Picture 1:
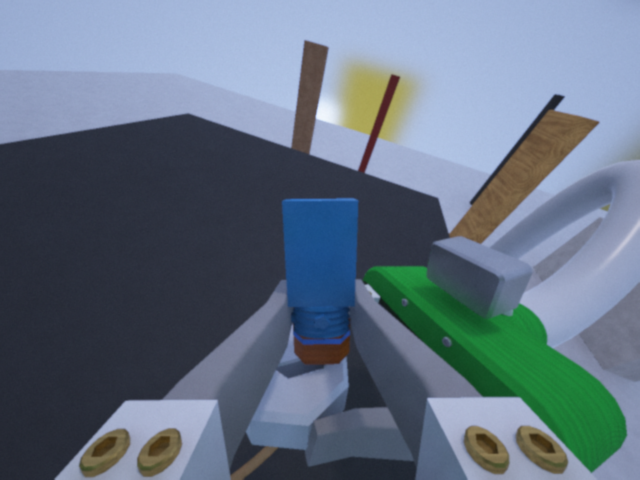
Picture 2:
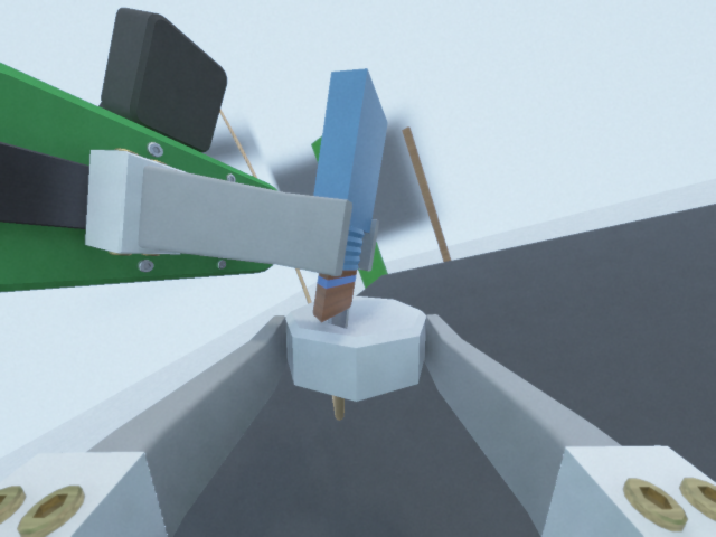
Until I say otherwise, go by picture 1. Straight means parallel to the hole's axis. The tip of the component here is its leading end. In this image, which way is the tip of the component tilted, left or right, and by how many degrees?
Right, 4 degrees
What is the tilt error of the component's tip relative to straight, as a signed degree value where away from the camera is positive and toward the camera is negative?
-8°
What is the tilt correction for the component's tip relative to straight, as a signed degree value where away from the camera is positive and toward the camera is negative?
+8°
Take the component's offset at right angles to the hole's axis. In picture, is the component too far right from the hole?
Yes
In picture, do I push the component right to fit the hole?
No
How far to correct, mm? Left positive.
7.9 mm
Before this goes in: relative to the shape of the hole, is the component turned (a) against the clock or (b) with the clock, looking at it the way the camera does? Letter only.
b
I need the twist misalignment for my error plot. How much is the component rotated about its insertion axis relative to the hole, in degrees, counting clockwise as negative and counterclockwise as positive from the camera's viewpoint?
-20°
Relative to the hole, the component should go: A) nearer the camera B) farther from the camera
A
